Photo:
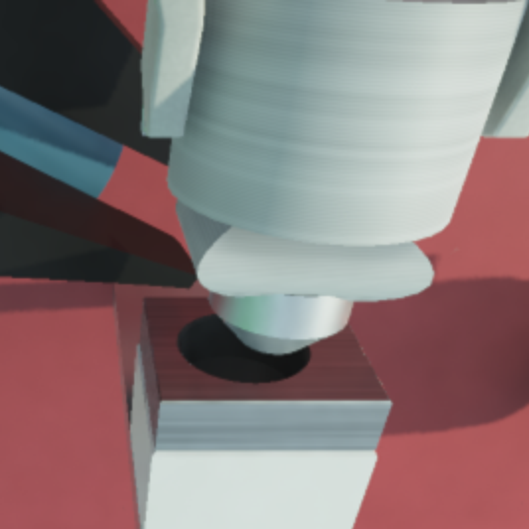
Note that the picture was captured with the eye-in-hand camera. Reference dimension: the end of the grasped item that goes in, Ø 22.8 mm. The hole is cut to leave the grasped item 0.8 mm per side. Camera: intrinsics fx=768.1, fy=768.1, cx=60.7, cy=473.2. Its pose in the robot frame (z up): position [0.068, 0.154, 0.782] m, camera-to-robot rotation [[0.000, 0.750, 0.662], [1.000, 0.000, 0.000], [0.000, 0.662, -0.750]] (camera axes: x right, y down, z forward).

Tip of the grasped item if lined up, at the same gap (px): (252, 295)

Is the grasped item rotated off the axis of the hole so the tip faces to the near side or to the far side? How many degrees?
4 degrees to the near side

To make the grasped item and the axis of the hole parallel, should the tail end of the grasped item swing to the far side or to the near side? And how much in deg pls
4 degrees to the near side
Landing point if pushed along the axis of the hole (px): (259, 390)
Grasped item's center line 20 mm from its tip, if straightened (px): (293, 226)
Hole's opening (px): (243, 345)
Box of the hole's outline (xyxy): [180, 314, 306, 380]

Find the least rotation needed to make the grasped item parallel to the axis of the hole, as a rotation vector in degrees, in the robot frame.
[0, 3, 2]

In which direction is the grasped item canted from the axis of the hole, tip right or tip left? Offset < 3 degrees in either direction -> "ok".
ok
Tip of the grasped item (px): (269, 339)
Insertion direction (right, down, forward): [0.00, 0.75, 0.66]

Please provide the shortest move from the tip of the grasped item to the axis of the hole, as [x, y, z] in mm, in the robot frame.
[0.0, -0.2, -15.2]
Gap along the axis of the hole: 10.8 mm
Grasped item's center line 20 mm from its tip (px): (296, 223)

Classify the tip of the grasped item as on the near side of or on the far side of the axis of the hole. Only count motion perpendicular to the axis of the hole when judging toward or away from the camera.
Near side

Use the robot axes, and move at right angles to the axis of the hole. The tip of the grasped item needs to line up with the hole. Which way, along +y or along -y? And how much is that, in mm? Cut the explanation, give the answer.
0.2 mm -y
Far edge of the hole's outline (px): (249, 315)
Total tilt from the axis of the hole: 4 degrees
